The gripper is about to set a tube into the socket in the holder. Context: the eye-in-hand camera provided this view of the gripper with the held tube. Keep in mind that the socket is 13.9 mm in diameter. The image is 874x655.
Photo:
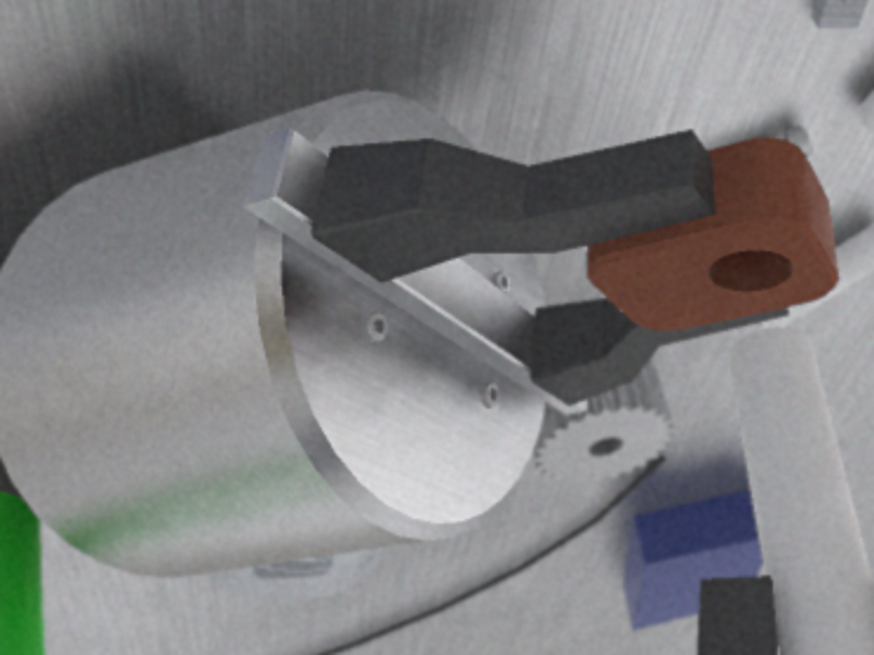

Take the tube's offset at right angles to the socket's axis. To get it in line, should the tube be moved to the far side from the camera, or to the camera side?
To the camera side, 2.2 mm.

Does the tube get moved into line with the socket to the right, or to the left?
left

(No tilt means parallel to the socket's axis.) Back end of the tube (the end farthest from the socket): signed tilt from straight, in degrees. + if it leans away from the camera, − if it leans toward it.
-12°

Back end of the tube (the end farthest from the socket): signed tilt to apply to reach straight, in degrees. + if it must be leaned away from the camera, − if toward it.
12°

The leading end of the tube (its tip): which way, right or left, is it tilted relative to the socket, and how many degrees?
Left, 6°

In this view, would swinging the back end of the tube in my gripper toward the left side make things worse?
No

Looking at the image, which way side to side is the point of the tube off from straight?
Left
